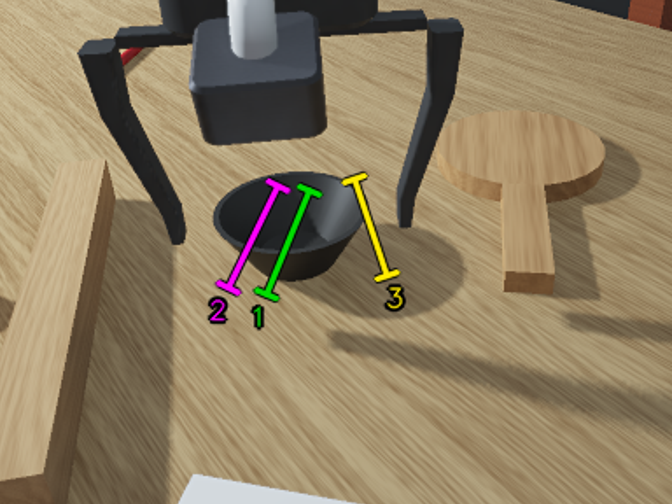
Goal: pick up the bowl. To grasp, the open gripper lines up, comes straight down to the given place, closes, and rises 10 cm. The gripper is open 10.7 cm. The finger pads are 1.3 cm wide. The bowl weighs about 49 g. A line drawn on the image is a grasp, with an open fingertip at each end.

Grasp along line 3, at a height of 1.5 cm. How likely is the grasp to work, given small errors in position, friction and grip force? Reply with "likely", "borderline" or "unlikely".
unlikely
